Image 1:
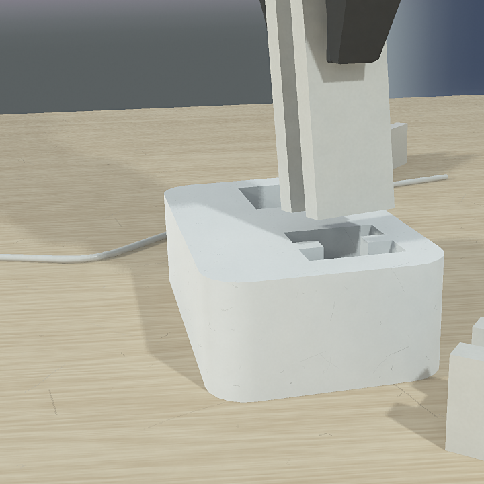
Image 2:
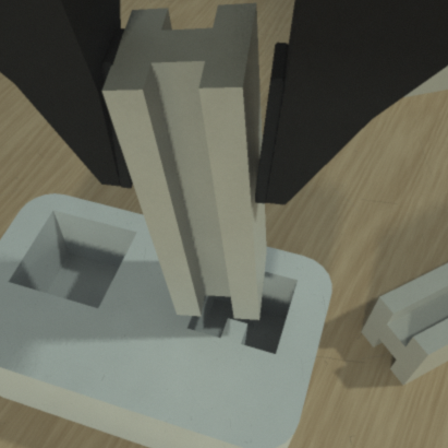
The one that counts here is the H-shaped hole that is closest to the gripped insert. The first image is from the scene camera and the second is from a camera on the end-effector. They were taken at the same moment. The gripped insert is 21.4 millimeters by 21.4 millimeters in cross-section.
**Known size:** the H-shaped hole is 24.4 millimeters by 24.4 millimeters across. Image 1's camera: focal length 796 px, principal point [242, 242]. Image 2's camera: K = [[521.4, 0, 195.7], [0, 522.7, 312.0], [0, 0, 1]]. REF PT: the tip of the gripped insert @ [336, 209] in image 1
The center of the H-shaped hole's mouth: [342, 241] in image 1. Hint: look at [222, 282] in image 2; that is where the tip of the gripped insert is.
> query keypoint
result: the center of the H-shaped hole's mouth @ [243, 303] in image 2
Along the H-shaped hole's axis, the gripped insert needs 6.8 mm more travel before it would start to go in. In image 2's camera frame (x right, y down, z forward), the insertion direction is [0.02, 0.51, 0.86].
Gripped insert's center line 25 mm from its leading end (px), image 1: [329, 111]
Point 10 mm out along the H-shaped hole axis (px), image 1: [342, 203]
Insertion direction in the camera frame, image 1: [0.03, 0.95, 0.30]
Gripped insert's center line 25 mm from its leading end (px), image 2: [212, 220]
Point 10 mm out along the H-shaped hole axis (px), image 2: [246, 283]
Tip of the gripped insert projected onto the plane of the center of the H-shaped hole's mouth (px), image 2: [222, 296]
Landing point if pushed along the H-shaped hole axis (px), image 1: [336, 234]
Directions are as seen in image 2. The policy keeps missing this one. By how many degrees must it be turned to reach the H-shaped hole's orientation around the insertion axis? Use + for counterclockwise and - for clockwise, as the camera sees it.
-10.3°
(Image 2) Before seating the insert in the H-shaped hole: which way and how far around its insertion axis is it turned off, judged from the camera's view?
counterclockwise 10.3°
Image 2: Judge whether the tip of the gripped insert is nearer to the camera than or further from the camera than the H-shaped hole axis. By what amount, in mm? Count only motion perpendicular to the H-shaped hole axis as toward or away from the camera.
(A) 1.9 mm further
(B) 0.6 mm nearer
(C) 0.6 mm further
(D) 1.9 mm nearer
A
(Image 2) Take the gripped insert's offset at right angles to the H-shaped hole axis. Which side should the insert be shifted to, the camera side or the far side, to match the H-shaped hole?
The camera side, 1.9 mm.
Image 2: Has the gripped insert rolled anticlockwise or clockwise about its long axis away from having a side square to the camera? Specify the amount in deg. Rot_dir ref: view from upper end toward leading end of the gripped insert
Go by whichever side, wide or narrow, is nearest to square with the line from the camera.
15.3 deg clockwise
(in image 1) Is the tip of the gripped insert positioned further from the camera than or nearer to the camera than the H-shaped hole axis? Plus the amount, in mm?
6.2 mm further
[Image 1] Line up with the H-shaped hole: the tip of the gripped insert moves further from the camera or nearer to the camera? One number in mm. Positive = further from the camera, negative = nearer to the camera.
-6.2
